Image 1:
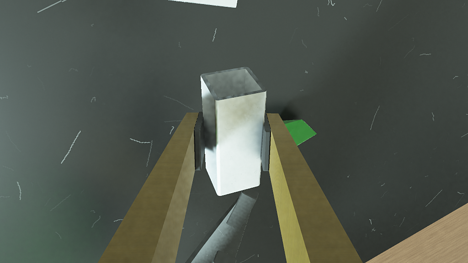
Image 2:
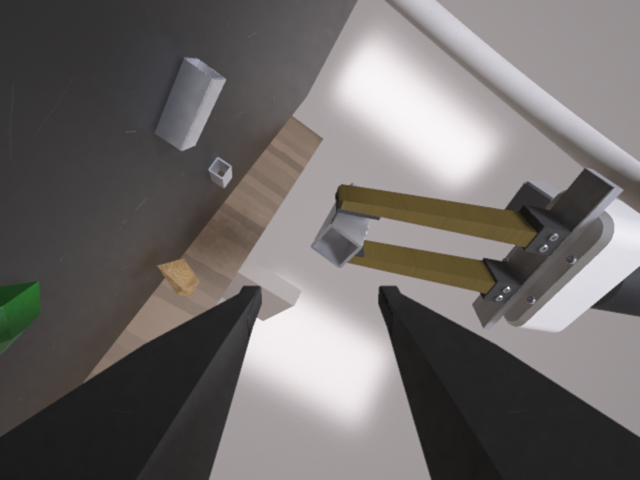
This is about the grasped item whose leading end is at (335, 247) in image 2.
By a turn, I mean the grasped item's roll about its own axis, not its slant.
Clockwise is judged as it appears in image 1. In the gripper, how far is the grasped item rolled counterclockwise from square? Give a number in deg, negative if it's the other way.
20
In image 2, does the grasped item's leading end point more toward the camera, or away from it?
Toward
